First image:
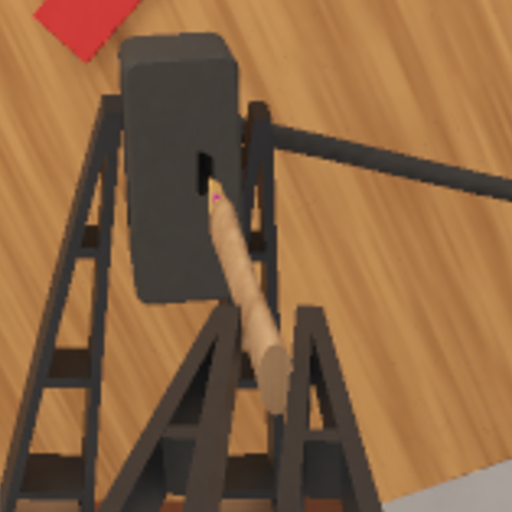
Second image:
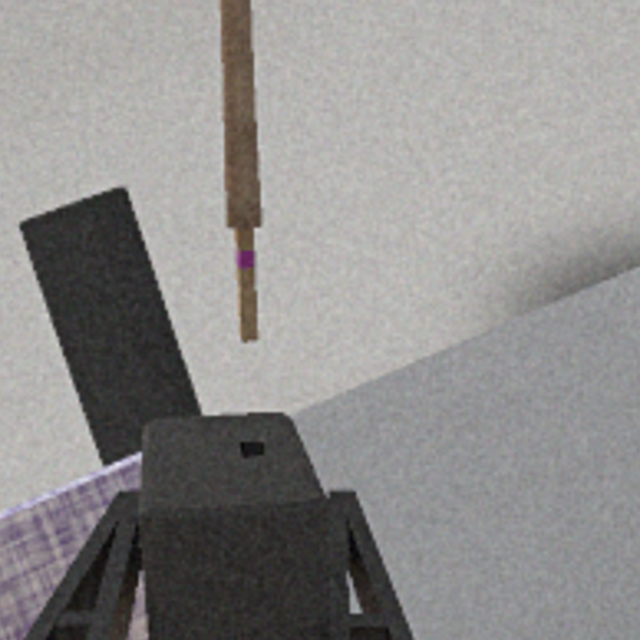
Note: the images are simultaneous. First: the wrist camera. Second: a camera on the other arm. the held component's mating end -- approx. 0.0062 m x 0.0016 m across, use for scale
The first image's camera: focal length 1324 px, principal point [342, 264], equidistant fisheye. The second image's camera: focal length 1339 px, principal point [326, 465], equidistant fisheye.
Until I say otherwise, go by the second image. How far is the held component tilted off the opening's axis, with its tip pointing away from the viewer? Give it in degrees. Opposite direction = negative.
0
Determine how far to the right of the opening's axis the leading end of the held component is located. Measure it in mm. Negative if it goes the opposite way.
0
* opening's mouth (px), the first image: [205, 173]
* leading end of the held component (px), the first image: [214, 198]
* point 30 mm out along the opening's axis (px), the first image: [230, 245]
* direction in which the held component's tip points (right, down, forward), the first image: [-0.20, -0.37, 0.91]
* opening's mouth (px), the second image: [252, 449]
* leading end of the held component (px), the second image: [248, 337]
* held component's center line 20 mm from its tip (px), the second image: [240, 134]
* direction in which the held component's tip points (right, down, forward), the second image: [0.03, 0.97, 0.26]
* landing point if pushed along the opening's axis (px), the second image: [253, 449]
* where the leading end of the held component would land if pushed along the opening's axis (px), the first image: [206, 173]
